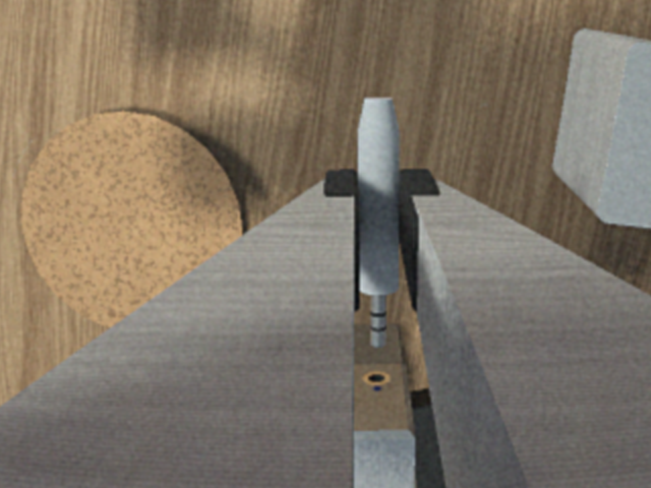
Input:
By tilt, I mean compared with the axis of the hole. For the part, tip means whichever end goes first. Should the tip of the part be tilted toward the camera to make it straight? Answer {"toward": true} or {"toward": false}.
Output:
{"toward": false}

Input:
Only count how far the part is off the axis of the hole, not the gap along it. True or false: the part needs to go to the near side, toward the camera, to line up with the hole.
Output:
False
